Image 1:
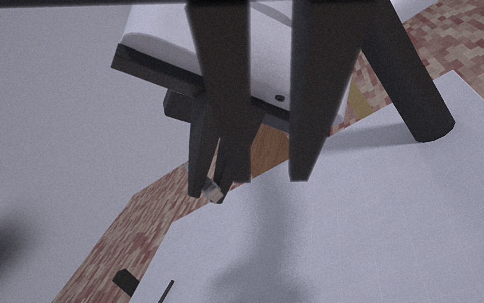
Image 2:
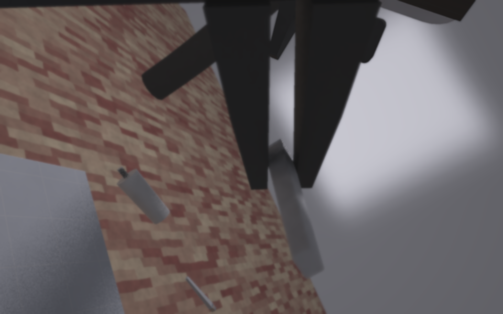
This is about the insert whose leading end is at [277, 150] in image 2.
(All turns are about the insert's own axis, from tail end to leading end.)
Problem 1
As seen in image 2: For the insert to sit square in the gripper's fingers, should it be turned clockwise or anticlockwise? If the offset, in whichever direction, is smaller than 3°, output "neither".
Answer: Clockwise

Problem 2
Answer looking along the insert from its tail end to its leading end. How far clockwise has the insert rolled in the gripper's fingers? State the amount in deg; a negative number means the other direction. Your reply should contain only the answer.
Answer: -31

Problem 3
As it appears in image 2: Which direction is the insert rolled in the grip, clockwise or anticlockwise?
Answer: Anticlockwise

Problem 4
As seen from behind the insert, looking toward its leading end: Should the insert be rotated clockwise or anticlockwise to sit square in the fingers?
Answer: Clockwise
